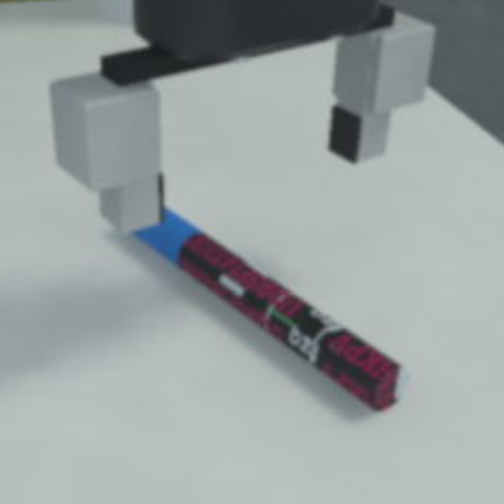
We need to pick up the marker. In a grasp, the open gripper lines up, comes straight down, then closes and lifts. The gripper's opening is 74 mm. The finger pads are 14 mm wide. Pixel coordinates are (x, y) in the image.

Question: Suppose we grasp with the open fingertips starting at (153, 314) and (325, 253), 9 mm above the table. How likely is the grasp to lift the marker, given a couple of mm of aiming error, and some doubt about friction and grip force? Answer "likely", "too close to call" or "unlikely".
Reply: too close to call
